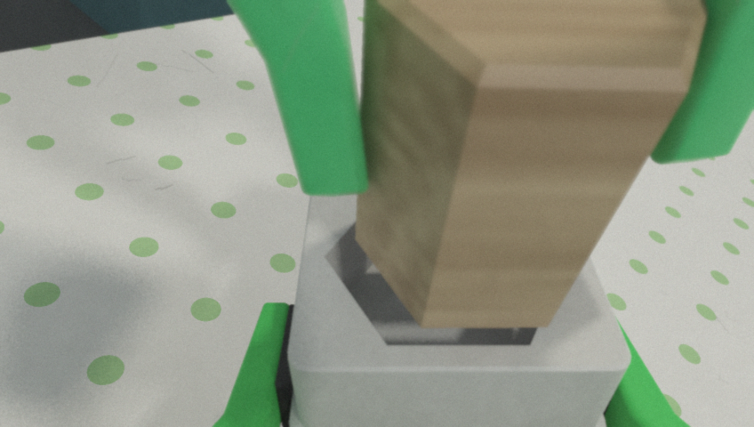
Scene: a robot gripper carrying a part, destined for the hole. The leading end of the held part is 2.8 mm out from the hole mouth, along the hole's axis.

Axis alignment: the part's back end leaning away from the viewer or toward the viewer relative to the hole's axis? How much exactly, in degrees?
7.5 degrees toward
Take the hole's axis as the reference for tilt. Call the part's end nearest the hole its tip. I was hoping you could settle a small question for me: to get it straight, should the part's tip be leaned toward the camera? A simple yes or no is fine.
Yes
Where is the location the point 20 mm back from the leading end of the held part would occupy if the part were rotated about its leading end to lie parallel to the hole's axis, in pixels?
x=487, y=116
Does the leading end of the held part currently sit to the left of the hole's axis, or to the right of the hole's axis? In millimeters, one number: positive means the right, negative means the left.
+2.6
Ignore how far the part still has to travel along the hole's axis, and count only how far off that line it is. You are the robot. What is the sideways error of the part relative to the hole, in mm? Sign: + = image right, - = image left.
+2.6 mm
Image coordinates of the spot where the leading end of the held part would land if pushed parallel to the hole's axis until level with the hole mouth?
x=465, y=258
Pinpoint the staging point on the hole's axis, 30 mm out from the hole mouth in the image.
x=470, y=52
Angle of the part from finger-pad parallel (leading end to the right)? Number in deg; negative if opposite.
-8.2
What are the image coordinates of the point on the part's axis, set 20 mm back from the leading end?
x=500, y=132
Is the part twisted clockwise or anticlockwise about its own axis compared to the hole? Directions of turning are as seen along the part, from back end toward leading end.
Anticlockwise
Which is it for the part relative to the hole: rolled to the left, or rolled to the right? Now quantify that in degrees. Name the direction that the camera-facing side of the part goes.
2.1 degrees right
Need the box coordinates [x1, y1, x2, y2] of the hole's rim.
[330, 189, 564, 345]
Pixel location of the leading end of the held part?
x=467, y=244
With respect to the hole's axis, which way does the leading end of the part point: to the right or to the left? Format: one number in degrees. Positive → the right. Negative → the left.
-4.6
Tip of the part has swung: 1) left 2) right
1
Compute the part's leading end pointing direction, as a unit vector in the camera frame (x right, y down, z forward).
[-0.05, 0.65, 0.76]
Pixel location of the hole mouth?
x=446, y=256
